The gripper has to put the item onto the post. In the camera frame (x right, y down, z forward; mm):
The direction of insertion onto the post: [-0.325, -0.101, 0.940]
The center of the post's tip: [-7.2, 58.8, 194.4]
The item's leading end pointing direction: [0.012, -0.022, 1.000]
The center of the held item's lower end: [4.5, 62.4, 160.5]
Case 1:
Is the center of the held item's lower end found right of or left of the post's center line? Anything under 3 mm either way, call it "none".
none

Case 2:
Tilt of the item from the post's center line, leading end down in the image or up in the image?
down

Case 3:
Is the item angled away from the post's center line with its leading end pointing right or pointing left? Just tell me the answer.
right
